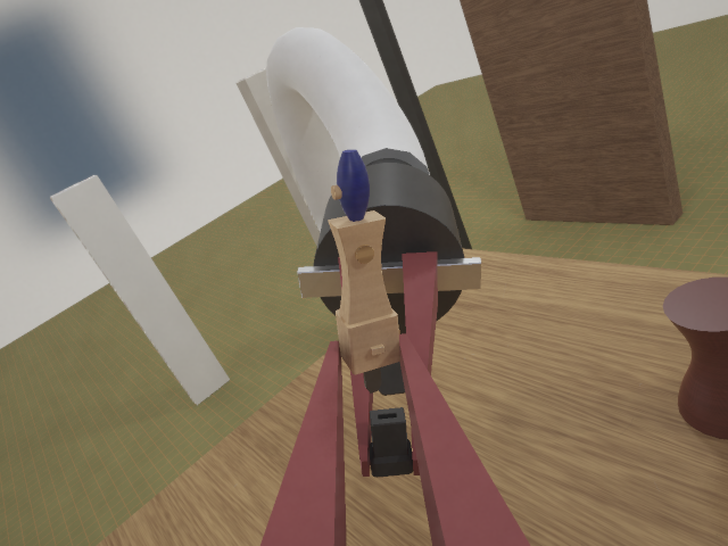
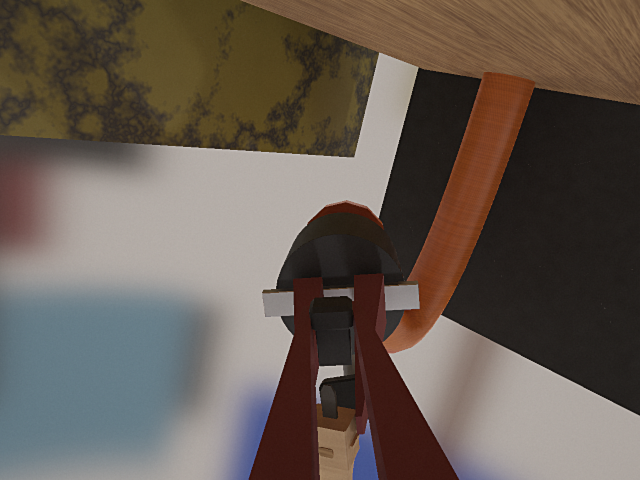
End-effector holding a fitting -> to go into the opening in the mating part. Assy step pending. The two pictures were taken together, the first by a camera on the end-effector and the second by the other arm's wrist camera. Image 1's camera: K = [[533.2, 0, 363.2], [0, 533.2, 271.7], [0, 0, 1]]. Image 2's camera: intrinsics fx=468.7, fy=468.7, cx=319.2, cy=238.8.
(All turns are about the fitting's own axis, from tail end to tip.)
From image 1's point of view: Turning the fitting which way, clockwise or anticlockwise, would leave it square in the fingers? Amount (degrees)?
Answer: Clockwise, 19°
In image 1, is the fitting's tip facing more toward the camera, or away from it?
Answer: Away
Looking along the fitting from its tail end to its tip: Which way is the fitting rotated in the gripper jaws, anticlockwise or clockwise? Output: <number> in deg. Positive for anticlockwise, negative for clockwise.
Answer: 19
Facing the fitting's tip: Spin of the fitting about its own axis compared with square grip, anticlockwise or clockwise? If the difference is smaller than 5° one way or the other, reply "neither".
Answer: Clockwise
